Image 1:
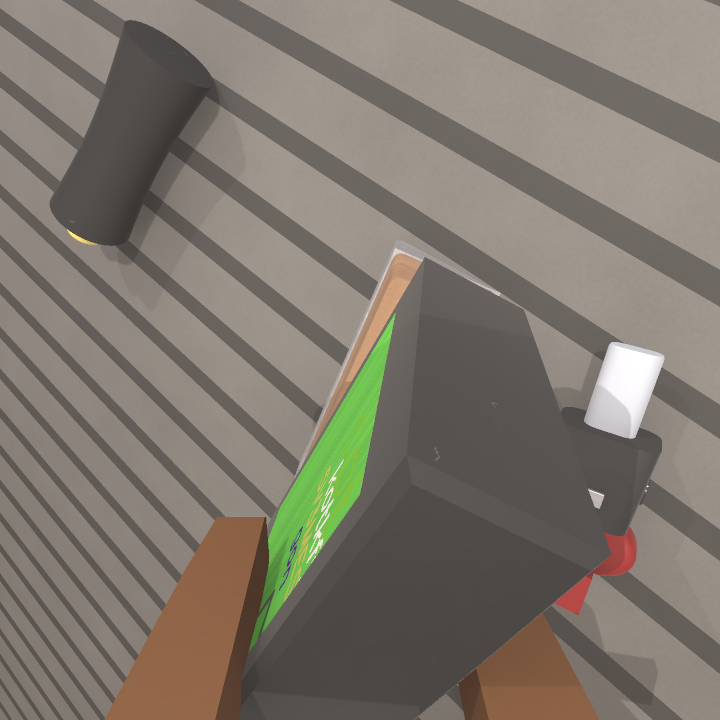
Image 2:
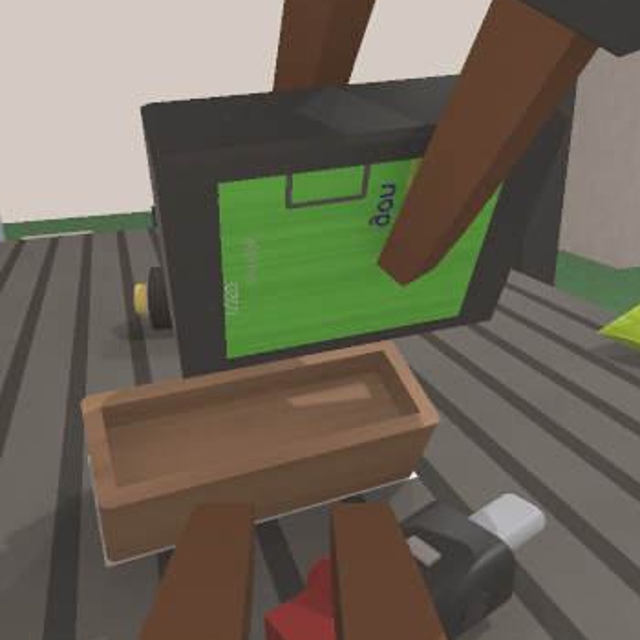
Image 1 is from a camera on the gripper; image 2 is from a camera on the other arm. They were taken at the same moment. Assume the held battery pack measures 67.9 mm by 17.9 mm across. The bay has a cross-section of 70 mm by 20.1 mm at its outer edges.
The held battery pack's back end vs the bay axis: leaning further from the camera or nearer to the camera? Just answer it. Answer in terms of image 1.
Further

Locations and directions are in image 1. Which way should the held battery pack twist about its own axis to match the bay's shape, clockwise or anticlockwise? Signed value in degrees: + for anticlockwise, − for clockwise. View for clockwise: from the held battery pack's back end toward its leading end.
+5

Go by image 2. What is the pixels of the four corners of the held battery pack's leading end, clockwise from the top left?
[177, 322], [450, 275], [481, 321], [188, 377]

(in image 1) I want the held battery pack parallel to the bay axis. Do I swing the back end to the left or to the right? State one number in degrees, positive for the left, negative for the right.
-2

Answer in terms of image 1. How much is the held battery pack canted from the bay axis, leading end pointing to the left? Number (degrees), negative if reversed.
-2

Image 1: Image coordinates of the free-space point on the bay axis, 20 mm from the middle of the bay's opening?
[376, 499]

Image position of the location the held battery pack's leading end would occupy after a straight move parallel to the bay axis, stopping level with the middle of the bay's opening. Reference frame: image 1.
[382, 383]

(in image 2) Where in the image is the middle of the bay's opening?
[267, 410]

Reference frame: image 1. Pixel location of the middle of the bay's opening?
[381, 445]

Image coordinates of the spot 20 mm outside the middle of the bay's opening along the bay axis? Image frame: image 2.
[277, 351]

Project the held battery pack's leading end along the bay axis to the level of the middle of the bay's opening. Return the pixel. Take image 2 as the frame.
[317, 376]

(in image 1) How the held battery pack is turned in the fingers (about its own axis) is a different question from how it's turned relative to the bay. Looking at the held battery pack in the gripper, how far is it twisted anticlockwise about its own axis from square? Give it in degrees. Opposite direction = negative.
-26

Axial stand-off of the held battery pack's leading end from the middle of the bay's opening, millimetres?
19.0 mm

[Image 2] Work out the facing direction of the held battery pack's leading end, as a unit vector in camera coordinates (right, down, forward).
[-0.04, 0.69, 0.72]

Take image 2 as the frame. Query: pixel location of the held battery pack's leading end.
[331, 321]

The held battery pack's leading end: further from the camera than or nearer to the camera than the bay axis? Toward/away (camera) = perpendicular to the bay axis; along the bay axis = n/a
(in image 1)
Nearer

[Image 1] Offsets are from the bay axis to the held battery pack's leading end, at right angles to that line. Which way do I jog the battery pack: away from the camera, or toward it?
away

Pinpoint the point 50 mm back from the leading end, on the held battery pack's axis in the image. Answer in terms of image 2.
[358, 110]

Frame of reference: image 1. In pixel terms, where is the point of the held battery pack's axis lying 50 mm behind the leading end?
[325, 705]

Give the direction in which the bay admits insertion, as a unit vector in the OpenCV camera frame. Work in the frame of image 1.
[0.11, -0.40, 0.91]

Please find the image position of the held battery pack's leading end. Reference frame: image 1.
[377, 428]

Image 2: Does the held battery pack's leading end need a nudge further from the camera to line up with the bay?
No

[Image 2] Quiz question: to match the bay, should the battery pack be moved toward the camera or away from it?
Toward it
